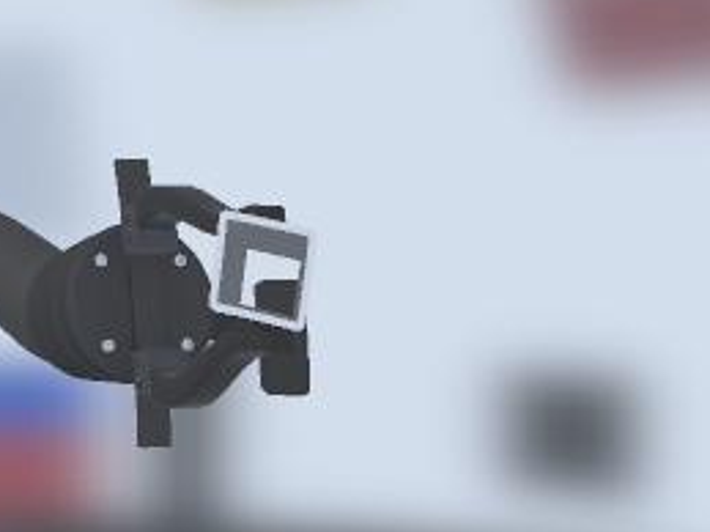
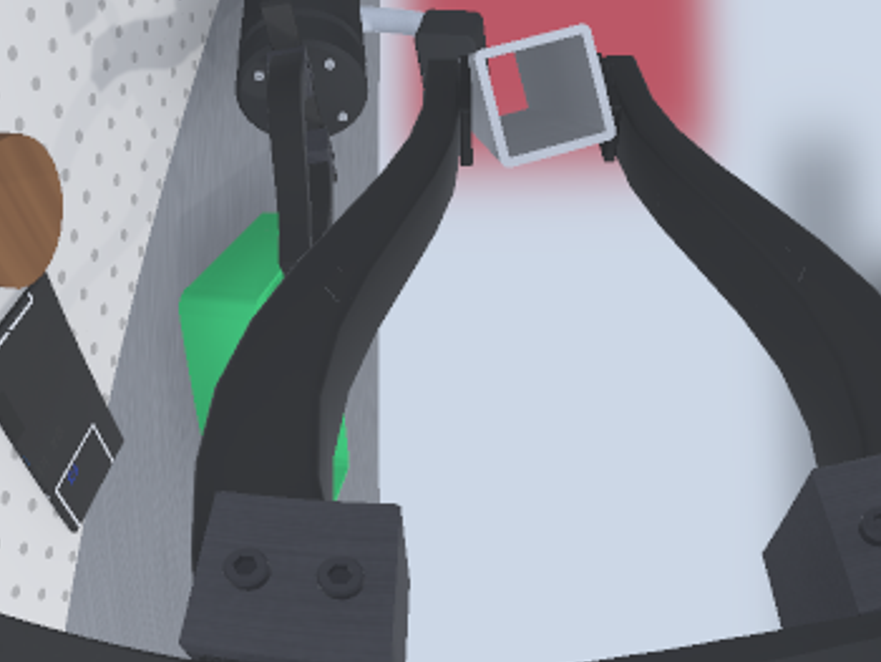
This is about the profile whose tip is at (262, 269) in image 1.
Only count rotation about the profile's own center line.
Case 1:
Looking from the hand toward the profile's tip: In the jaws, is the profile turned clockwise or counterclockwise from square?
Counterclockwise
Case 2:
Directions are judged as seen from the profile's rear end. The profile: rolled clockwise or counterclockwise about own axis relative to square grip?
Counterclockwise
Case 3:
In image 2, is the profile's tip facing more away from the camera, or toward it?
Away
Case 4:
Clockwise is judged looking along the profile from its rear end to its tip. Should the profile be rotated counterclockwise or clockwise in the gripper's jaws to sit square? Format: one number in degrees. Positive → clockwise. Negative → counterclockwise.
13
